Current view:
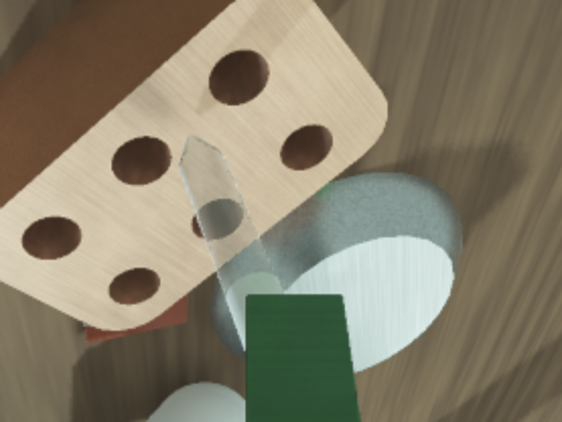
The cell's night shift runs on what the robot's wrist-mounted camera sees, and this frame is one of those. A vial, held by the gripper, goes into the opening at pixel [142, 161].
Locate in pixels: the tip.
(191, 138)
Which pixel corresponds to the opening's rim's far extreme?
(151, 182)
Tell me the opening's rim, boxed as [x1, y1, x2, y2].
[111, 136, 171, 185]
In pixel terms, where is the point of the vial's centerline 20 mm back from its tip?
(221, 212)
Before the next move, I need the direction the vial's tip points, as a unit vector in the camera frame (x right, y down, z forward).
[-0.29, -0.68, 0.67]
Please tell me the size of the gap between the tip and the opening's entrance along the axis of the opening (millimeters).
3.5 mm
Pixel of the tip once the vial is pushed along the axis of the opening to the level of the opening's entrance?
(186, 127)
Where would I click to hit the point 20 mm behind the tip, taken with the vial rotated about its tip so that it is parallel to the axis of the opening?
(224, 209)
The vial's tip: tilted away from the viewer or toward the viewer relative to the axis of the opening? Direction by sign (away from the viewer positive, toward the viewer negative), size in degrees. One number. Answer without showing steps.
-0.8
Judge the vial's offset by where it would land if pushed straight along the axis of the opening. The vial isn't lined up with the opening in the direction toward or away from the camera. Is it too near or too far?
Too near
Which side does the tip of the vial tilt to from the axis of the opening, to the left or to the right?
Right
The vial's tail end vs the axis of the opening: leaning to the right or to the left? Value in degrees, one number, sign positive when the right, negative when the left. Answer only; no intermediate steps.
-1.9
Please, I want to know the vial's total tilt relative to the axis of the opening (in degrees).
2.0°
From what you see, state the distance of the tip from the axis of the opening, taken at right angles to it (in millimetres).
10.6 mm
